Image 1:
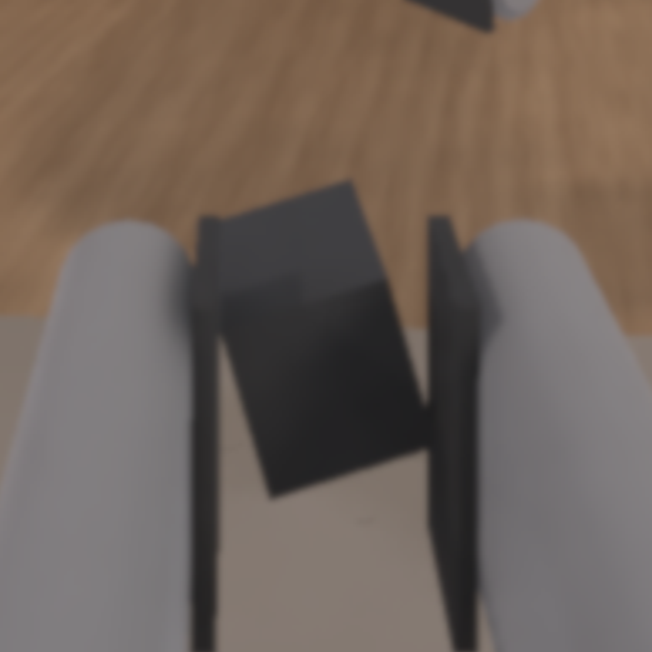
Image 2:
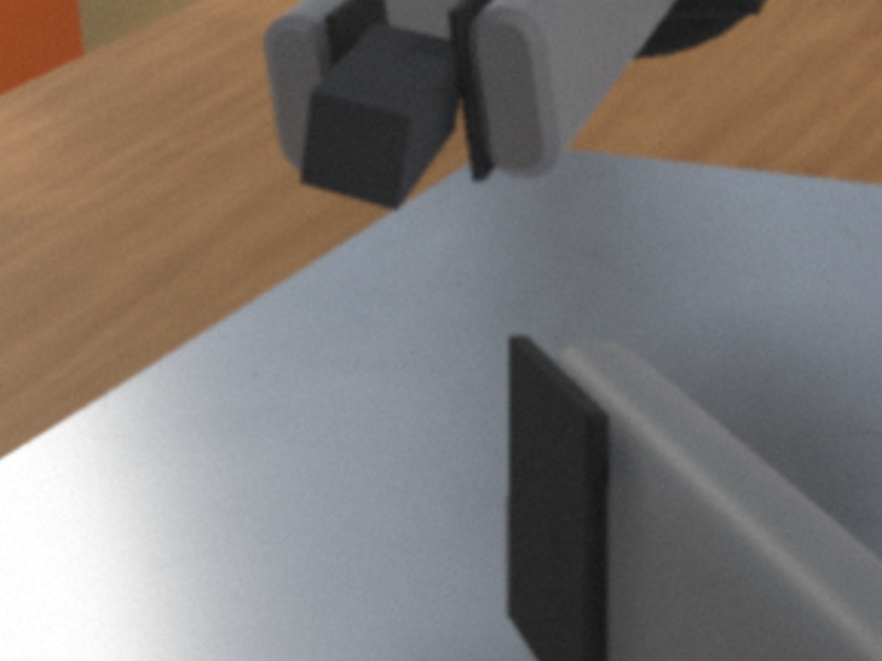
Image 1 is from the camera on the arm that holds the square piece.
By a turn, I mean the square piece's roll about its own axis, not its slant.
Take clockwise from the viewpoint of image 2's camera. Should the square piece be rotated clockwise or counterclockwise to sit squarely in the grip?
Counterclockwise
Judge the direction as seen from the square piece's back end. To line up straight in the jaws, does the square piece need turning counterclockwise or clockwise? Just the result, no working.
Clockwise
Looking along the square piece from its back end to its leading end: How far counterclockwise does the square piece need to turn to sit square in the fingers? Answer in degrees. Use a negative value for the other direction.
-17
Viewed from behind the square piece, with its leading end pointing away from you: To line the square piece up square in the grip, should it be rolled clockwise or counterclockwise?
Clockwise
